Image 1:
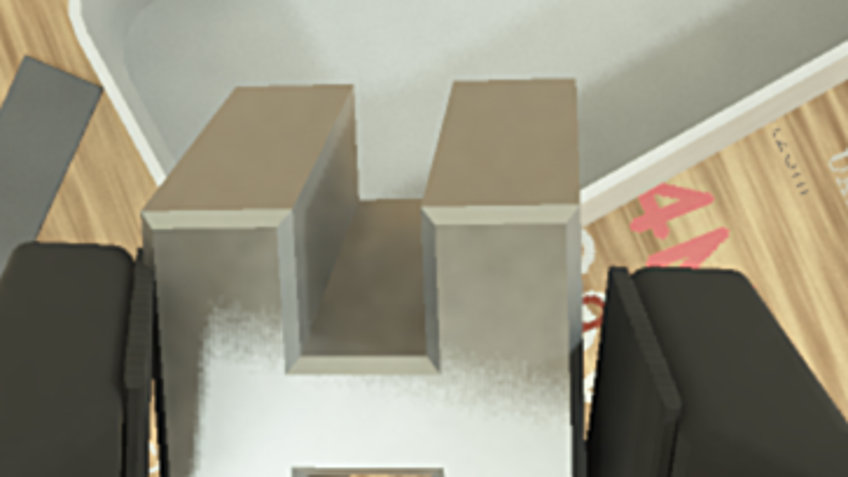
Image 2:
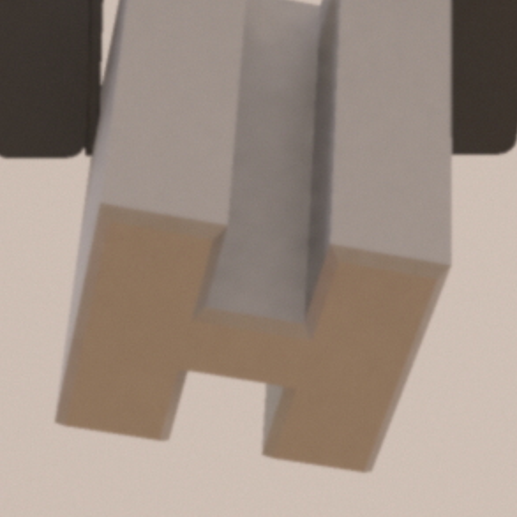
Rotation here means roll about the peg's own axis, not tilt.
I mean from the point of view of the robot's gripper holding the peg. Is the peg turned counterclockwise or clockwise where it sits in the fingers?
Counterclockwise

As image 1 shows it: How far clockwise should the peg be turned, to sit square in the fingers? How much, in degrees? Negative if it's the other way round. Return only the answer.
6

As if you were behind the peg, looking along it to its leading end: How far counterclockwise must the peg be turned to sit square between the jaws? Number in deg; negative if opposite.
-6

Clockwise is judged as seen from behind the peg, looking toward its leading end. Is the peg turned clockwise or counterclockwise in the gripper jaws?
Counterclockwise
